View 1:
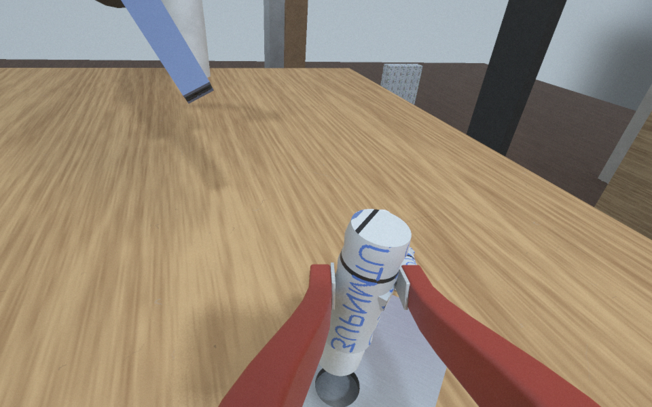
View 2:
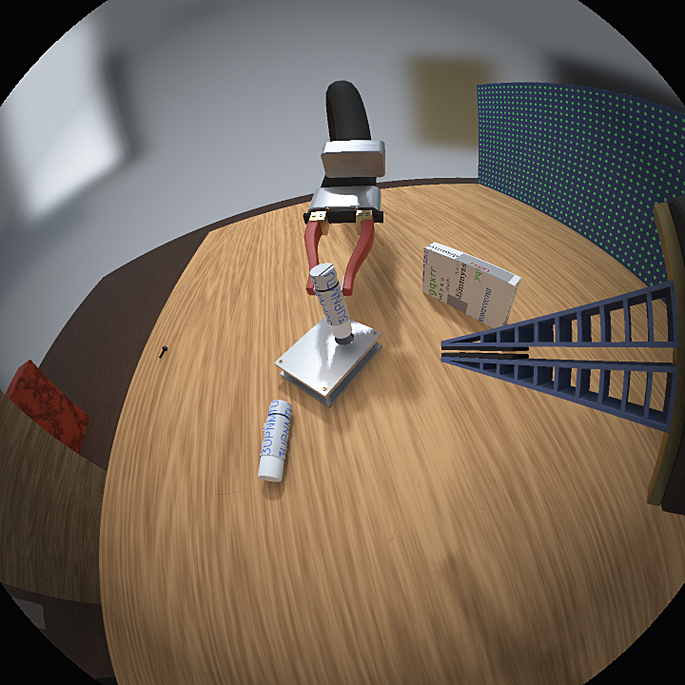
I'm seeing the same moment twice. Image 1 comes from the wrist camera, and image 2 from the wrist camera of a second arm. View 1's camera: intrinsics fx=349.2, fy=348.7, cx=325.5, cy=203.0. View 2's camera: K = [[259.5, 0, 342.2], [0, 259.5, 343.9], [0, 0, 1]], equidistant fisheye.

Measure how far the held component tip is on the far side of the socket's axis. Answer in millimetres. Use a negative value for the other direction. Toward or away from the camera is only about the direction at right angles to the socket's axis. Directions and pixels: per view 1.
5.1

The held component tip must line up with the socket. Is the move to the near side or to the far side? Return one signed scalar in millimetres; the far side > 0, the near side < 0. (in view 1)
-5.1

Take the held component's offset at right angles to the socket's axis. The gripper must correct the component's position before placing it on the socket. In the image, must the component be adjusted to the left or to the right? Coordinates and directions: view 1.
To the right

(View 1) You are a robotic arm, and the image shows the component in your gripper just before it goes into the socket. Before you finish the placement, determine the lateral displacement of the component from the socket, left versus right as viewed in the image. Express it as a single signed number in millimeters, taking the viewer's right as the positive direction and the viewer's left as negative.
-2.1 mm

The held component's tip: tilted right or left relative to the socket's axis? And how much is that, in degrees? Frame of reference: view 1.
6° left

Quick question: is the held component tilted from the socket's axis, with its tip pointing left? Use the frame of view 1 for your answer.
yes

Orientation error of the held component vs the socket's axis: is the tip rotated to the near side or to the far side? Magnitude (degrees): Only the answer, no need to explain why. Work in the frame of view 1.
1° to the near side

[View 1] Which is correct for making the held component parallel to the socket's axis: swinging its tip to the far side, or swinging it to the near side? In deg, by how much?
1° to the far side
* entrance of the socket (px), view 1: (337, 384)
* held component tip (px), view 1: (337, 355)
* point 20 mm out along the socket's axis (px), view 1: (341, 359)
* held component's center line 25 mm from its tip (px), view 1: (349, 320)
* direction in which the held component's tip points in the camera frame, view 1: [-0.18, 0.83, 0.53]
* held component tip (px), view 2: (342, 331)
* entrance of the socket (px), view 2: (344, 337)
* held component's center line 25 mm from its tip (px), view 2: (336, 313)
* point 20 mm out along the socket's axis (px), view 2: (341, 324)
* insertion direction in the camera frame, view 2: [0.14, 0.69, 0.71]
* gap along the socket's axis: 14.7 mm
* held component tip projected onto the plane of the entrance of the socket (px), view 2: (344, 341)
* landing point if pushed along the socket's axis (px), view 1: (334, 373)
